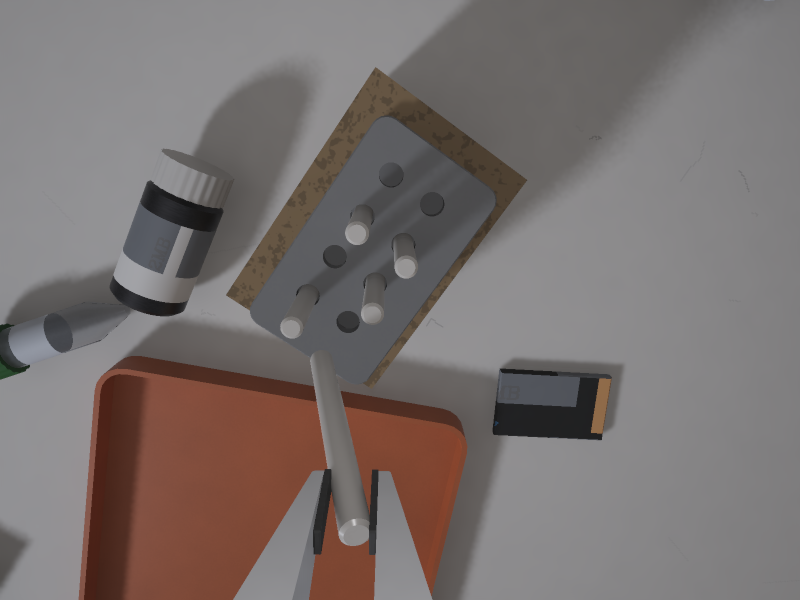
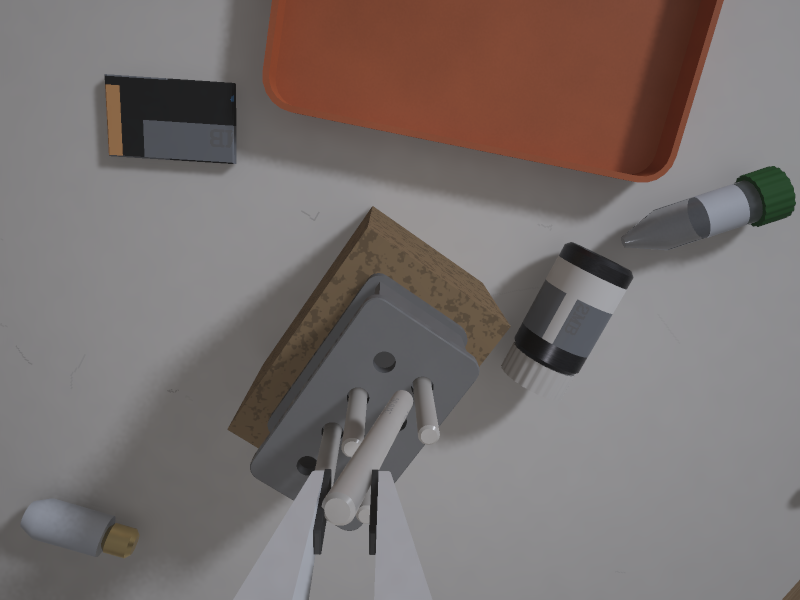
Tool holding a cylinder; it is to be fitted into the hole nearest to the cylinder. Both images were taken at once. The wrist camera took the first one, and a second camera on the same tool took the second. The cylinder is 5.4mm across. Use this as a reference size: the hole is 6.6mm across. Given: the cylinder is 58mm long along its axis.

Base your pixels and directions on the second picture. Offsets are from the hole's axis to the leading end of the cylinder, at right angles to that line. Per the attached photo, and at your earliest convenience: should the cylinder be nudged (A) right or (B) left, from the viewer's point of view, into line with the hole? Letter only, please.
B
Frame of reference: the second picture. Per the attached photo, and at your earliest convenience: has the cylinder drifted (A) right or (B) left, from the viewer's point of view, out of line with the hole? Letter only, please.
A
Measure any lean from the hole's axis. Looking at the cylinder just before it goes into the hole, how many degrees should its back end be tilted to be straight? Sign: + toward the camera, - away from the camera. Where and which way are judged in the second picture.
-8°
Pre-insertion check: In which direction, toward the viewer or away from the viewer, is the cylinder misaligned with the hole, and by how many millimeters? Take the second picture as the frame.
Toward the viewer, 0.6 mm
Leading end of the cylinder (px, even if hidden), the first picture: [321, 358]
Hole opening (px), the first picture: [348, 322]
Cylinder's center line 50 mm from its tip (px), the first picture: [349, 501]
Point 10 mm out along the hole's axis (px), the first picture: [345, 333]
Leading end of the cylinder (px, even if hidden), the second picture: [402, 400]
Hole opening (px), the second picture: [384, 362]
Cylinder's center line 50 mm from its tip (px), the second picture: [350, 488]
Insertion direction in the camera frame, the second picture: [-0.02, -0.25, 0.97]
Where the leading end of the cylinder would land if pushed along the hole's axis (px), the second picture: [400, 360]
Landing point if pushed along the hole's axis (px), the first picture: [331, 324]
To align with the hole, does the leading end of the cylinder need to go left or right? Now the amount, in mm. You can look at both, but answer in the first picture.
Right, 4.4 mm
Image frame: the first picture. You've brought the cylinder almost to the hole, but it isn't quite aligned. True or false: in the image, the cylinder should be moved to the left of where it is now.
False
